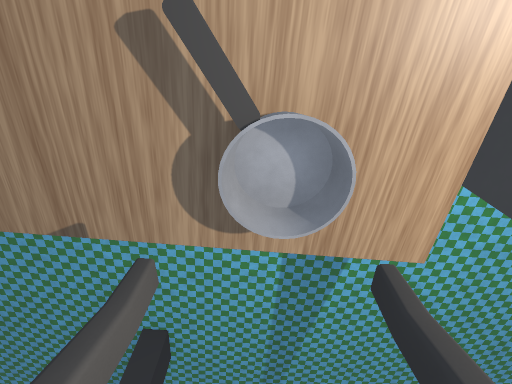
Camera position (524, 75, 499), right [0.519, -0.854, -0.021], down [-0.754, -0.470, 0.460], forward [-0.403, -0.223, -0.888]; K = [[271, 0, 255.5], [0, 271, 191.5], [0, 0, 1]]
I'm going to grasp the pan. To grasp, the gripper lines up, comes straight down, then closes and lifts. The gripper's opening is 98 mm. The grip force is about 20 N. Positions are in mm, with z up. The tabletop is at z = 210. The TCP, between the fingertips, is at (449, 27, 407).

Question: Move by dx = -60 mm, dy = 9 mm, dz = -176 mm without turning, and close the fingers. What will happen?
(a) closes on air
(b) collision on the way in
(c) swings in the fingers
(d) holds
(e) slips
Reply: c

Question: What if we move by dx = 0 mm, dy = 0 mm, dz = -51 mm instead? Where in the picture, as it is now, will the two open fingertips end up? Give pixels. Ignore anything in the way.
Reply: (185, 212) and (343, 216)

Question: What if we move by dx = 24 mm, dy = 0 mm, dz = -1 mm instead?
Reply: (178, 234) and (411, 240)

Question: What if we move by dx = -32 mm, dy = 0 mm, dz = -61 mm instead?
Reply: (170, 238) and (310, 241)

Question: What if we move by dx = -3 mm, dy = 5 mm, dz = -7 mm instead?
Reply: (150, 260) and (355, 265)
